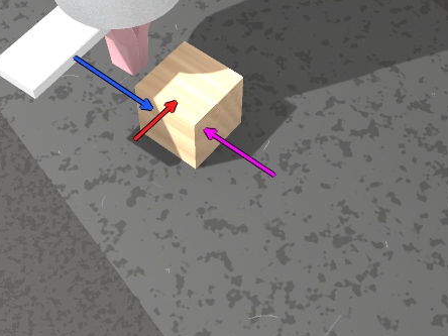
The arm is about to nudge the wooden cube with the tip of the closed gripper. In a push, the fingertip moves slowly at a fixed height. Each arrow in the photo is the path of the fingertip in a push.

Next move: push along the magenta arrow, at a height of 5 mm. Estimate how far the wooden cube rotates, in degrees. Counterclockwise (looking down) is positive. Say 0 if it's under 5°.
0

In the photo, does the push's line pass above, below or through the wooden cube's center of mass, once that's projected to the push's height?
Through it

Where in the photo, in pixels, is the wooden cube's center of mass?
(190, 105)

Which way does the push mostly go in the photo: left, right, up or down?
left

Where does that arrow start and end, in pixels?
From (273, 174) to (206, 130)
